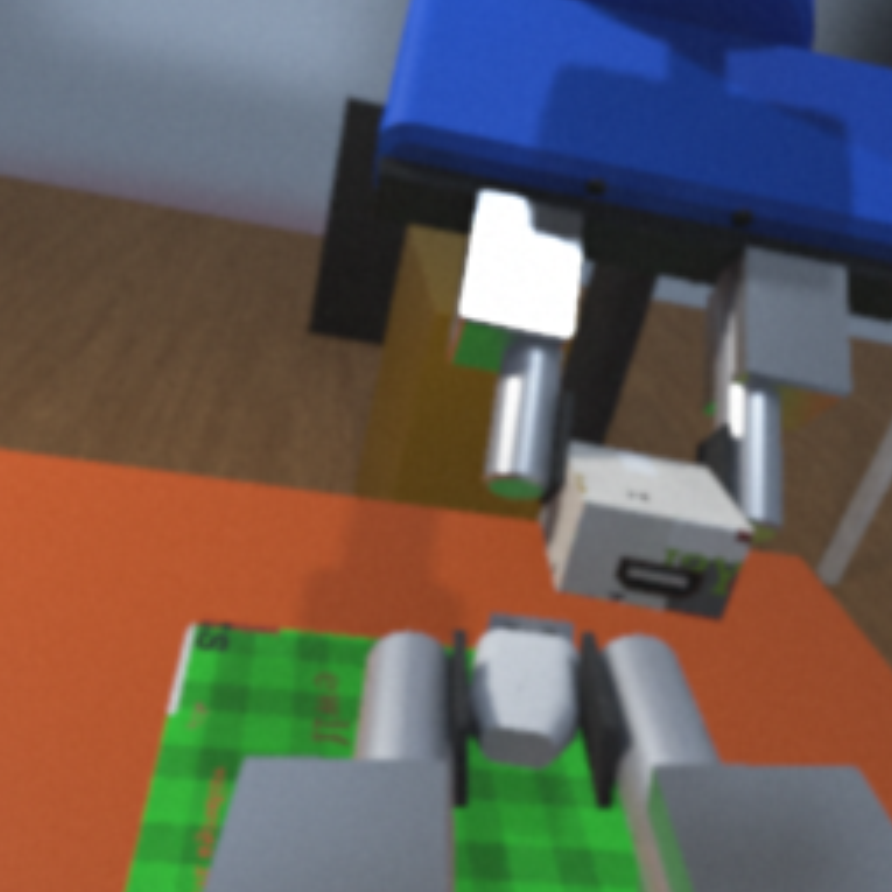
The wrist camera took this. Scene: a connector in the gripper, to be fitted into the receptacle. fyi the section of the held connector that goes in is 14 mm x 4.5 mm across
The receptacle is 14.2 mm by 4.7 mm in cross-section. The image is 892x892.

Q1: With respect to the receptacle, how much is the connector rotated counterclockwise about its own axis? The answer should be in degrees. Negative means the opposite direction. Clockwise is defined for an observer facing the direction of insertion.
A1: 10

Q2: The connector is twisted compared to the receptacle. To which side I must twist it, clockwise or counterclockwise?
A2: Clockwise

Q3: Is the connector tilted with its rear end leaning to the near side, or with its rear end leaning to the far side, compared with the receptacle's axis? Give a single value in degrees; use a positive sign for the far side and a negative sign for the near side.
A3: -5

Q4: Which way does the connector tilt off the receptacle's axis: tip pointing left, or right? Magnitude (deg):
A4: 8° right
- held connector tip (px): (531, 628)
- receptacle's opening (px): (658, 579)
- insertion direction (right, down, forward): [0.02, -0.34, 0.94]
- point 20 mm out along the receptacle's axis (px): (688, 643)
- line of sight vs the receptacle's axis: 33°
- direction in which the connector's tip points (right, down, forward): [0.18, -0.29, 0.94]
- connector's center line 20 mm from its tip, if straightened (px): (544, 705)
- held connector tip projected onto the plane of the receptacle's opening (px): (524, 589)
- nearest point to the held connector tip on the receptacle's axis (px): (676, 618)
